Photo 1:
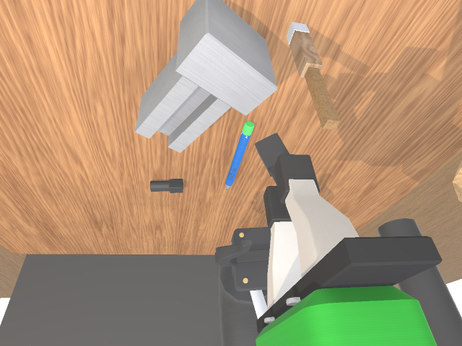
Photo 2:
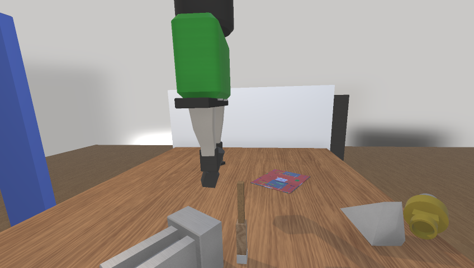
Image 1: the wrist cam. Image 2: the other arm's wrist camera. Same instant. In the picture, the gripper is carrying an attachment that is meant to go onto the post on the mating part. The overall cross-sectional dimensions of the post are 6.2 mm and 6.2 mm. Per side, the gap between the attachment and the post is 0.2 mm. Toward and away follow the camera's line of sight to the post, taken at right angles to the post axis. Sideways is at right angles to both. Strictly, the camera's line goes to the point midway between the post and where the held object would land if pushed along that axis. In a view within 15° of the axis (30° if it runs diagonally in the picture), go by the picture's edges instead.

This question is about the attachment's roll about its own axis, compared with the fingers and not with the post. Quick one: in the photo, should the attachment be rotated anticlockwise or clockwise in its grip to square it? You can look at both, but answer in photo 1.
It should be rotated clockwise in its grip.

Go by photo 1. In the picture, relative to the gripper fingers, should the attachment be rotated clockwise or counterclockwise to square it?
It should be rotated clockwise.

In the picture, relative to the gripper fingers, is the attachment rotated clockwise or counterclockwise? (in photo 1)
It's rotated counterclockwise.

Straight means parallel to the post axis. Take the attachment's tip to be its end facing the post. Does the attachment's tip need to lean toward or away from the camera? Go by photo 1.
It needs to lean away from the camera.

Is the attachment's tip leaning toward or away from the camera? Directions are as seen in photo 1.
It's leaning toward the camera.

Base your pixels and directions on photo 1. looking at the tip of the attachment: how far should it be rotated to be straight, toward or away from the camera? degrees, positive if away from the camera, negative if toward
+14°

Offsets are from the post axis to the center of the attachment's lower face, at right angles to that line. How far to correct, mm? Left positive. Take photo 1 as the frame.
-31.7 mm

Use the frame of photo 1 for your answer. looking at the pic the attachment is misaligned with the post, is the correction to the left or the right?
to the right

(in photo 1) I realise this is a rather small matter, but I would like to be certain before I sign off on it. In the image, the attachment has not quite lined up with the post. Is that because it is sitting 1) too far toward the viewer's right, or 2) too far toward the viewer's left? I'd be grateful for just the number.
2

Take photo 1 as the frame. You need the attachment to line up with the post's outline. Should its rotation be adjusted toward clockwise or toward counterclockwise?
It should be adjusted toward clockwise.

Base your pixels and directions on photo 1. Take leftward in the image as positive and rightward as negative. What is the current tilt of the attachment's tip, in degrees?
15°
